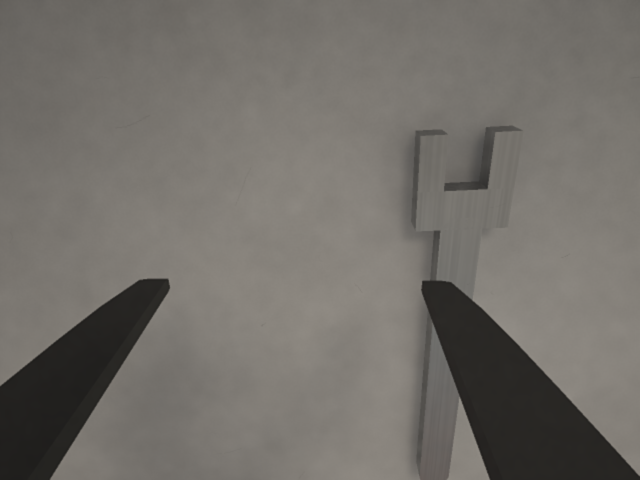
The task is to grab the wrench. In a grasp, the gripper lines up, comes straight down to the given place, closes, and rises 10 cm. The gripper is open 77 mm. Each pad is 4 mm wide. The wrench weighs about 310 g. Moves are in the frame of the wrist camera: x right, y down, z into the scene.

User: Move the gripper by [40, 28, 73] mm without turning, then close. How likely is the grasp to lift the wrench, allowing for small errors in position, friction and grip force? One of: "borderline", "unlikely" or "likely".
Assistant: borderline
